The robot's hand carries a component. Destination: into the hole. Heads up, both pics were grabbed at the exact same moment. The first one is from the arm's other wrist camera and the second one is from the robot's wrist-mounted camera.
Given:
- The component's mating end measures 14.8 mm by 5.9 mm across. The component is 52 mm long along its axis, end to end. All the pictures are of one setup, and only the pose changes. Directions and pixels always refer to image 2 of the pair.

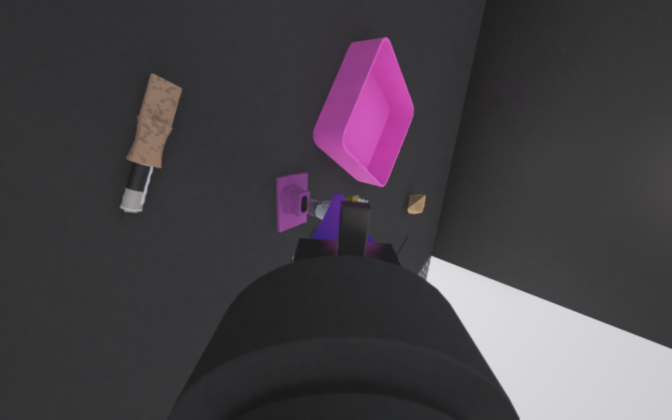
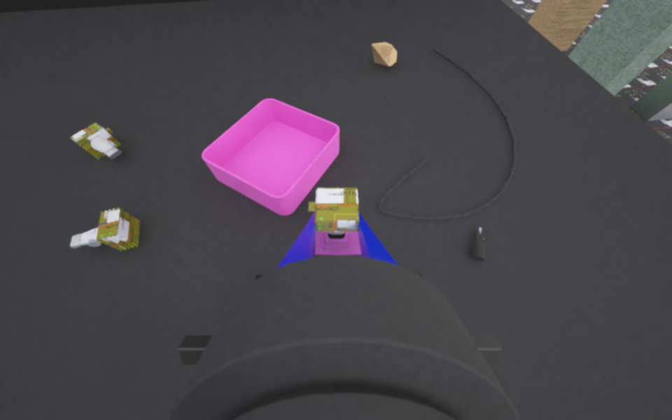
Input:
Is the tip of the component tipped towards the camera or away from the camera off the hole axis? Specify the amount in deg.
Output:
0 deg

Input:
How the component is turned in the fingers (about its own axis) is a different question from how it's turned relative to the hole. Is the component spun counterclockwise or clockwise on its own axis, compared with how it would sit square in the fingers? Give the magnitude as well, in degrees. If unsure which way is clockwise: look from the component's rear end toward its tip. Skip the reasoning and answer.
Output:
0 deg
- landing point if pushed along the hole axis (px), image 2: x=336, y=234
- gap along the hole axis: 7.8 mm

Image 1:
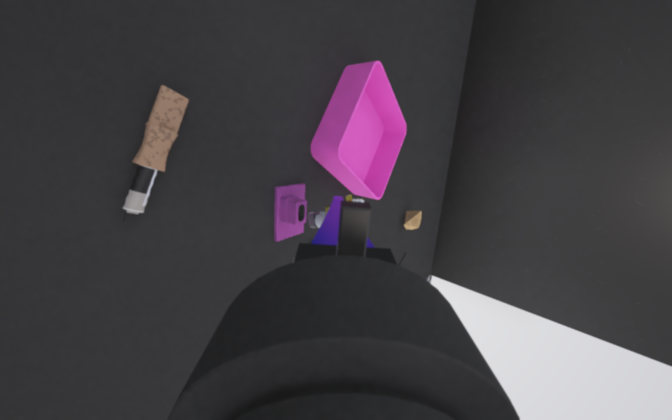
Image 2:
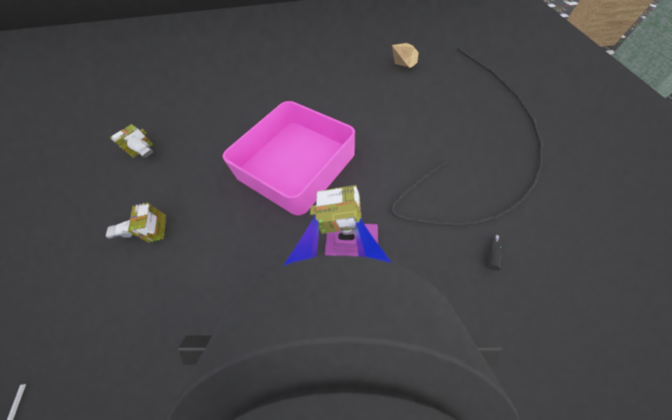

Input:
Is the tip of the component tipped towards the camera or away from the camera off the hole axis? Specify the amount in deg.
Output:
0 deg

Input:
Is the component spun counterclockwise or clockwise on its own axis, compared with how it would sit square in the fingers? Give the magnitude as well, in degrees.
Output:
0 deg
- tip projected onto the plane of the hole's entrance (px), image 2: x=350, y=236
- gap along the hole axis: 12.2 mm
